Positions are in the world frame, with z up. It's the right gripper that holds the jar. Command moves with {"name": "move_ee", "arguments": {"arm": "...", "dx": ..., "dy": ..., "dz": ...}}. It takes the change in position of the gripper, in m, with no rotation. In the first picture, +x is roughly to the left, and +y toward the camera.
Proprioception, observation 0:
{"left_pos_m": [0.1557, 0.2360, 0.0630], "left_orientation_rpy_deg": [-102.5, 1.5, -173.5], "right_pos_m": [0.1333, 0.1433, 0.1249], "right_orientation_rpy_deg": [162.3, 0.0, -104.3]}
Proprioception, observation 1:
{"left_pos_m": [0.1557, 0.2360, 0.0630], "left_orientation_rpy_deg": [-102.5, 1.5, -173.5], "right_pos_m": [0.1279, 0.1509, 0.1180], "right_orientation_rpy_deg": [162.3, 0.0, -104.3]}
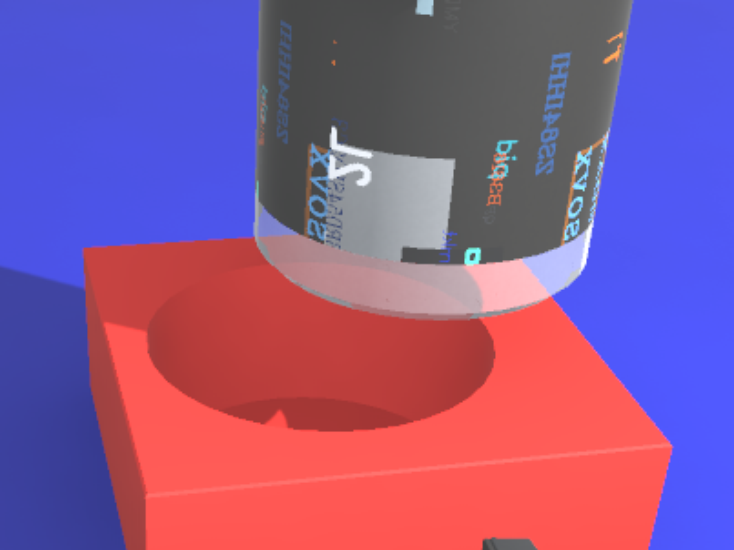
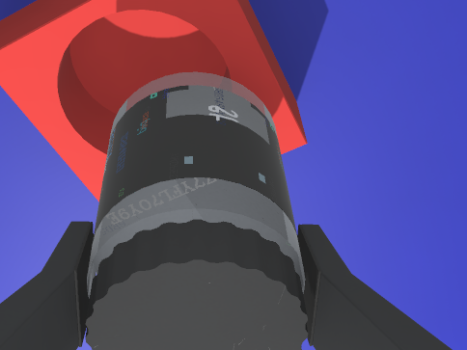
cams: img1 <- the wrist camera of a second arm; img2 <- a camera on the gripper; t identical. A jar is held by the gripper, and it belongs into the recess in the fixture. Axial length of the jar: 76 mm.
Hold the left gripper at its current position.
{"name": "move_ee", "arguments": {"arm": "left", "dx": 0.0000, "dy": 0.0000, "dz": 0.0000}}
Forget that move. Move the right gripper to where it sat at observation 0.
{"name": "move_ee", "arguments": {"arm": "right", "dx": 0.0054, "dy": -0.0076, "dz": 0.0069}}
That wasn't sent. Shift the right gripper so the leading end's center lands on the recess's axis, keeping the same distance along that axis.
{"name": "move_ee", "arguments": {"arm": "right", "dx": 0.0147, "dy": 0.0122, "dz": 0.0000}}
